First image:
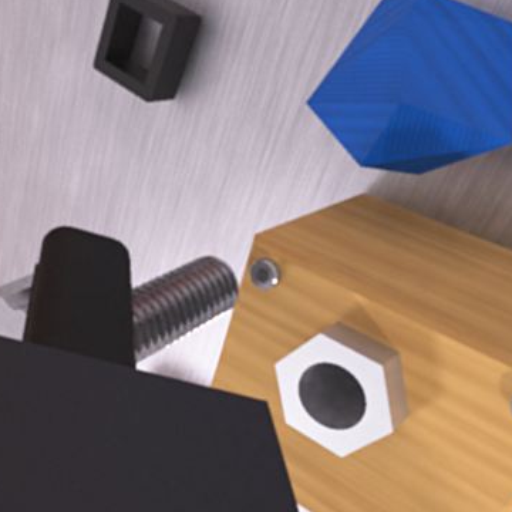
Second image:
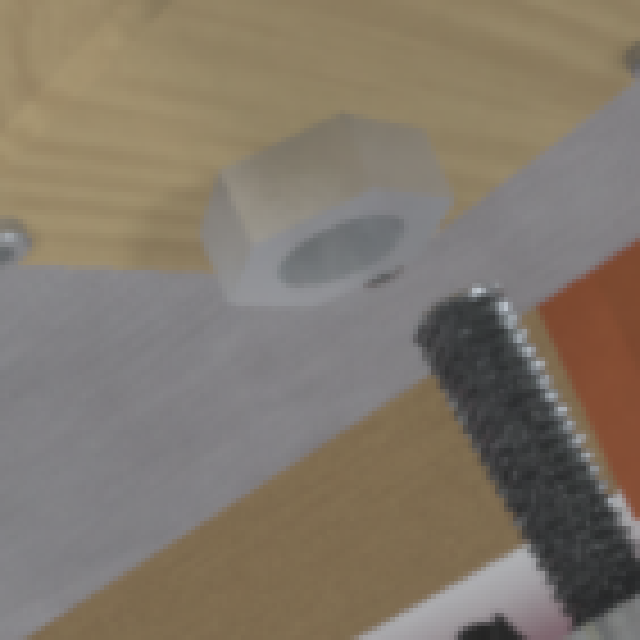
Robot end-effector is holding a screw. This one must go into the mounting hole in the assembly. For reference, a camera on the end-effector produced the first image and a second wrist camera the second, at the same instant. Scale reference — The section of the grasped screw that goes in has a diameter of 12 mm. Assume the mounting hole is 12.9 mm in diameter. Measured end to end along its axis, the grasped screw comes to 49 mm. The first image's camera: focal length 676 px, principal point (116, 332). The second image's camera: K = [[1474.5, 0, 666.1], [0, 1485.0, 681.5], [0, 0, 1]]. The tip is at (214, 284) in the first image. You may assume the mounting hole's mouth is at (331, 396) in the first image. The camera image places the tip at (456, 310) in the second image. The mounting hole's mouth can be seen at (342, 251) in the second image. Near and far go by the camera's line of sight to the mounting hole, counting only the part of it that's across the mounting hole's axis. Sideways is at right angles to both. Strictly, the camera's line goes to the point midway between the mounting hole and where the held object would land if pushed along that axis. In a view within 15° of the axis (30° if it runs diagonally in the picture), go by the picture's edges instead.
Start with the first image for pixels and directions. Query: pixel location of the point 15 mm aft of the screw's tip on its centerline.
(163, 310)
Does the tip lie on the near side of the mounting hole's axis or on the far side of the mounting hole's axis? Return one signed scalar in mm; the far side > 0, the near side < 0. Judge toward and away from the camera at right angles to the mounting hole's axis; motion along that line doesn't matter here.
8.3
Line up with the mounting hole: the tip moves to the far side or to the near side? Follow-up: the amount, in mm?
8.3 mm to the near side
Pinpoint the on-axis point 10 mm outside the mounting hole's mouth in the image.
(303, 418)
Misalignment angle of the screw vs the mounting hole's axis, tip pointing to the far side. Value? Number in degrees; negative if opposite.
-3.7
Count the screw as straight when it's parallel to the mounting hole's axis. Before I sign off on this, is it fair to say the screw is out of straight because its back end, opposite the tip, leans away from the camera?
Yes
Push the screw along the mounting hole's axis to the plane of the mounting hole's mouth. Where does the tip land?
(216, 283)
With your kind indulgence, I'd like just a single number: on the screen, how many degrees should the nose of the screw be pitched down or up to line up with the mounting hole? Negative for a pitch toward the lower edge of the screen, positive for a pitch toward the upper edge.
-1.6°
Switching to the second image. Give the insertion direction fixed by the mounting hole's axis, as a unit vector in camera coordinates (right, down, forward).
[-0.42, -0.91, 0.02]
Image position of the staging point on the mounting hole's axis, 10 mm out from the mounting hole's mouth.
(386, 349)
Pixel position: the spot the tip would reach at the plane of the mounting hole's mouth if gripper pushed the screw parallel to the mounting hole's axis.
(454, 306)
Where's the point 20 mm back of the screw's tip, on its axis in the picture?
(539, 466)
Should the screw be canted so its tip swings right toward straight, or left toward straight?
Right
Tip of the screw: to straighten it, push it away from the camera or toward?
Toward
